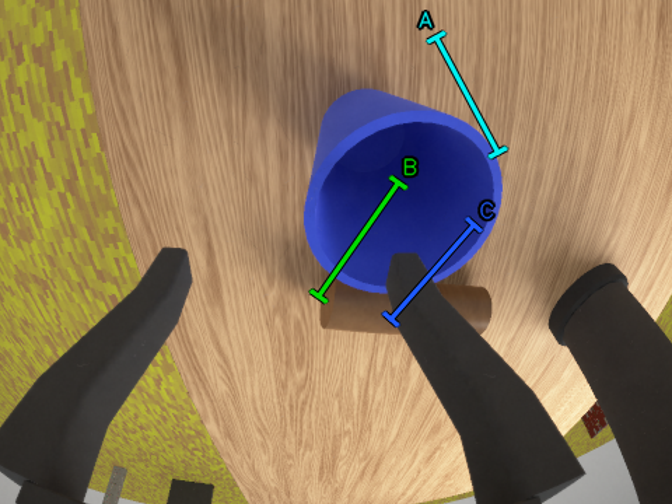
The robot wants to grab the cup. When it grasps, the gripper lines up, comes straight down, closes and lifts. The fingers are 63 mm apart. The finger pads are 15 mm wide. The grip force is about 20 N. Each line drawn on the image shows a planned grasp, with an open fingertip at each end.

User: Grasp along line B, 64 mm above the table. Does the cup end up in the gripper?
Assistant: Yes.
